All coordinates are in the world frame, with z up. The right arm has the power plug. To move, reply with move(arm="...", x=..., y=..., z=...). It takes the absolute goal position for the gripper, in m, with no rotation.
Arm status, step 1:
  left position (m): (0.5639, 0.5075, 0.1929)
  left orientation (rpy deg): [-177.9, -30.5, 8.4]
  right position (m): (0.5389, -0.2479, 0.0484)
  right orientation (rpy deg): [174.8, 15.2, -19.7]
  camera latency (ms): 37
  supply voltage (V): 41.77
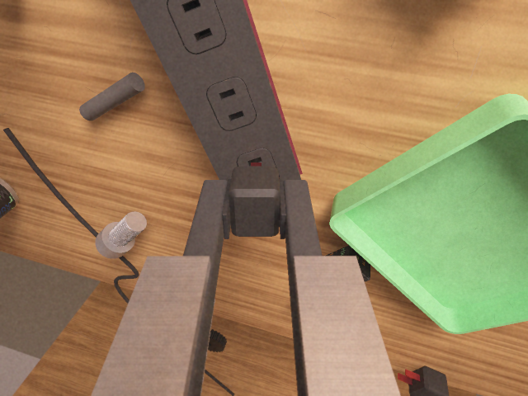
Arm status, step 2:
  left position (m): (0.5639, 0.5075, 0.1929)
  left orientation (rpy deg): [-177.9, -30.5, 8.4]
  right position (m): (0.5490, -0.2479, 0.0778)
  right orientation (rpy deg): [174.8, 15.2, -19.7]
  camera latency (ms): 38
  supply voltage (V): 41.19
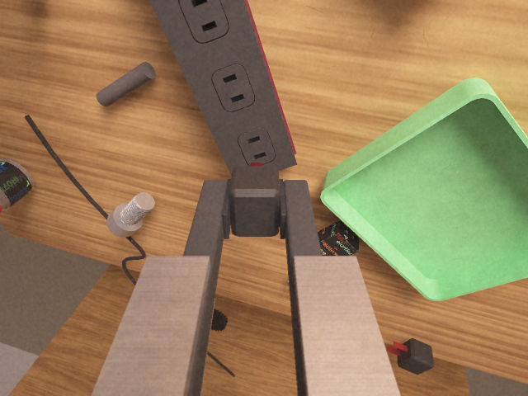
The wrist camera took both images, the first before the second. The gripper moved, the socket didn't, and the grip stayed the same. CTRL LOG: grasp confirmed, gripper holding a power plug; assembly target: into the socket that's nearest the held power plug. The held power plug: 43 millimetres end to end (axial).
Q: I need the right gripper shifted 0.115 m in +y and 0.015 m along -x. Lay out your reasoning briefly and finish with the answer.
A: Now at (0.5490, -0.2479, 0.0778)
Move by (-0.0150, 0.1150, 0.0000)
x: 0.5490 - 0.0150 = 0.5340
y: -0.2479 + 0.1150 = -0.1329
z: 0.0778 + 0.0000 = 0.0778
Answer: move(arm="right", x=0.5340, y=-0.1329, z=0.0778)
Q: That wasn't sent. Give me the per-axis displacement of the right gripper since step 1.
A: (0.0101, 0.0000, 0.0294)
